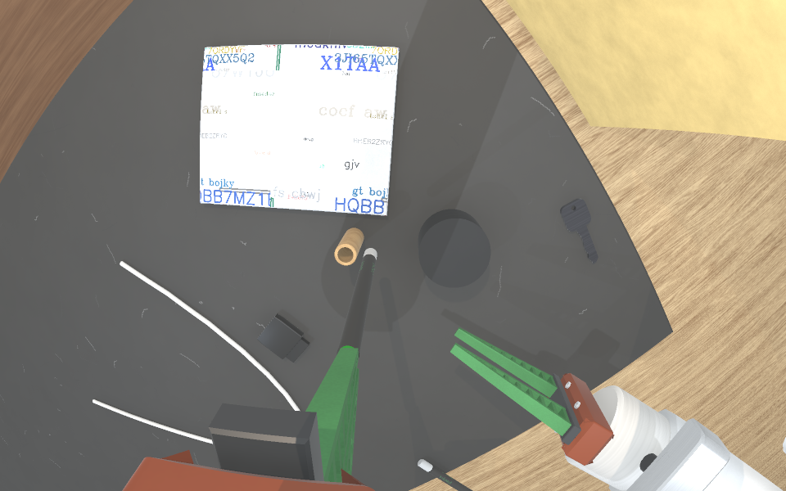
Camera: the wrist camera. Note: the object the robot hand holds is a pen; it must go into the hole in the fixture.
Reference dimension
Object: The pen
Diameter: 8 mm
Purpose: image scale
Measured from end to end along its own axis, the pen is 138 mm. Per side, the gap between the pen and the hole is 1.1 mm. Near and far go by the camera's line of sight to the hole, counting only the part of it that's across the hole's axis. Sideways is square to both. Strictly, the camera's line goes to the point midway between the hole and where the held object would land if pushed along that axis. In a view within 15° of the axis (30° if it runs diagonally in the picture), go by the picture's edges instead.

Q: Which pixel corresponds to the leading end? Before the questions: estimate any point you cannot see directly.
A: (370, 253)

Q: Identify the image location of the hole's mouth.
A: (345, 254)

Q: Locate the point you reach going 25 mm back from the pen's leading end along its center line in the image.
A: (367, 266)

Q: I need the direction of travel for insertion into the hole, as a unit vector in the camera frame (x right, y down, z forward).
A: [0.02, -0.25, 0.97]

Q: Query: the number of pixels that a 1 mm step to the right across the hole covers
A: 1.6

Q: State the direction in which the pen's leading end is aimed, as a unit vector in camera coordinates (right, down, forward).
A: [0.00, -0.25, 0.97]

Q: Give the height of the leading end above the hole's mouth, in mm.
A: 5

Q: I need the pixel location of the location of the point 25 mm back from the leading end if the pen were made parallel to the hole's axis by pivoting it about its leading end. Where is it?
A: (366, 266)

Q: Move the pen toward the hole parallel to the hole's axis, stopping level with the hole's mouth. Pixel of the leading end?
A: (371, 251)

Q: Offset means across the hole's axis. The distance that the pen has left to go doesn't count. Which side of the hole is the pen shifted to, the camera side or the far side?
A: The camera side, 8 mm.

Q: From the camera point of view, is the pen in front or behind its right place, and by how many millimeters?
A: In front, 8 mm

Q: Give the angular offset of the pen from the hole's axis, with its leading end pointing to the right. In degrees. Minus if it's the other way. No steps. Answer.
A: -1

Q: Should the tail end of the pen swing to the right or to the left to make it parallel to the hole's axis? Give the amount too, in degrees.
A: 1° left

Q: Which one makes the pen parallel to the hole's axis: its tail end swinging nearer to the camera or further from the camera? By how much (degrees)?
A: 1° further

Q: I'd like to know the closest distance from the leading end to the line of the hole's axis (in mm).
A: 17

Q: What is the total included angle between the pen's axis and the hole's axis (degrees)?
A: 1
